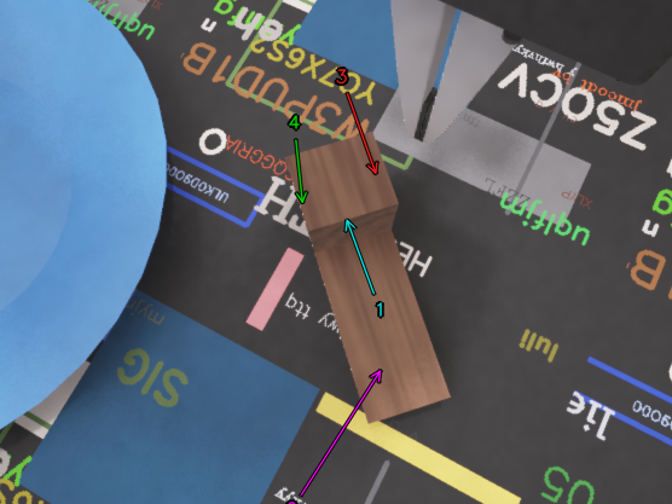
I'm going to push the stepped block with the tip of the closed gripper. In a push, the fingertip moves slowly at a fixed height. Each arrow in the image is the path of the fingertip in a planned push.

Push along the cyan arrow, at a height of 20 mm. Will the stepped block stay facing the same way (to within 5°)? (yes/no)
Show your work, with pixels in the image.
The push goes from [374, 293] to [347, 220].
In the image, it goes mostly up.
The center of mass is at [358, 254].
The push's line passes through the center of mass.
Pushing up, through the center of mass, slides it with almost no turn.
Answer: yes
